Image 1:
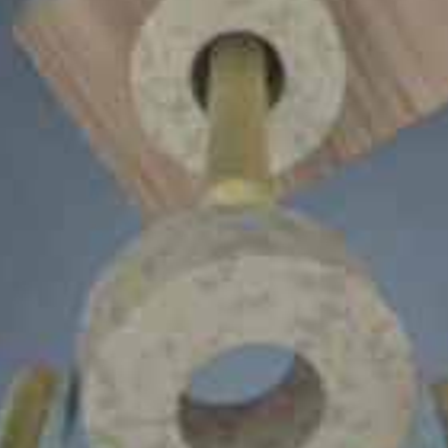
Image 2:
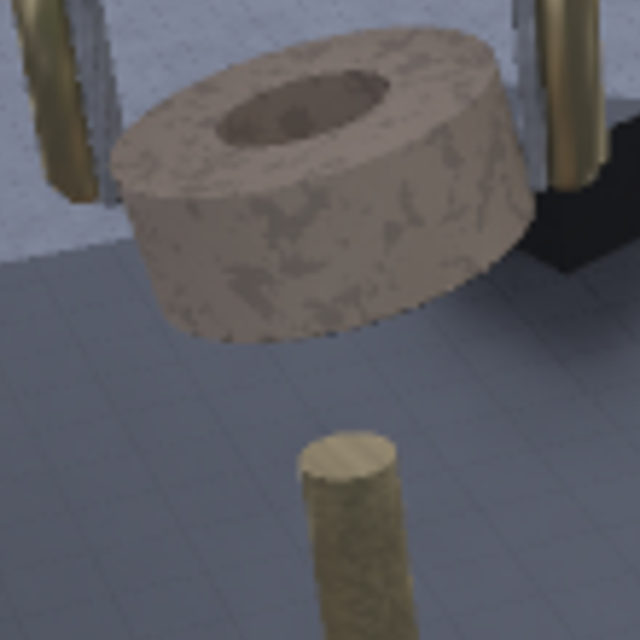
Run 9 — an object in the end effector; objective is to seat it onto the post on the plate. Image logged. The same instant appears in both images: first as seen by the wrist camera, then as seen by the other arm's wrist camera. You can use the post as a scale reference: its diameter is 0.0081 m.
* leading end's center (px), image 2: [347, 252]
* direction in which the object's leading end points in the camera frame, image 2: [0.22, 0.78, 0.58]

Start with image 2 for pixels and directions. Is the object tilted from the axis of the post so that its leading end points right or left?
right

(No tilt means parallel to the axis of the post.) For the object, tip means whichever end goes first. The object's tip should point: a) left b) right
a
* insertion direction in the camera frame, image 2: [0.04, 0.80, 0.60]
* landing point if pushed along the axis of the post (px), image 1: [230, 285]
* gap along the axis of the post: 14 mm
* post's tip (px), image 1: [237, 213]
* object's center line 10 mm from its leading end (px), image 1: [247, 395]
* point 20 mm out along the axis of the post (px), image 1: [236, 295]
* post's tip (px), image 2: [347, 455]
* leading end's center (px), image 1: [229, 344]
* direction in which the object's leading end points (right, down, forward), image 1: [-0.13, -0.49, 0.86]
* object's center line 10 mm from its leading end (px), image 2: [311, 136]
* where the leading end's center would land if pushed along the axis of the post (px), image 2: [366, 406]

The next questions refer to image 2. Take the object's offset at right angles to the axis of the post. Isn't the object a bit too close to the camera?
No

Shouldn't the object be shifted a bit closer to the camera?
Yes

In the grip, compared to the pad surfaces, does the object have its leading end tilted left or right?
right
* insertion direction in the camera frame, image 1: [0.04, -0.49, 0.87]

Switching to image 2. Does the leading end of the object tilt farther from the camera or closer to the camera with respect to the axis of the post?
closer
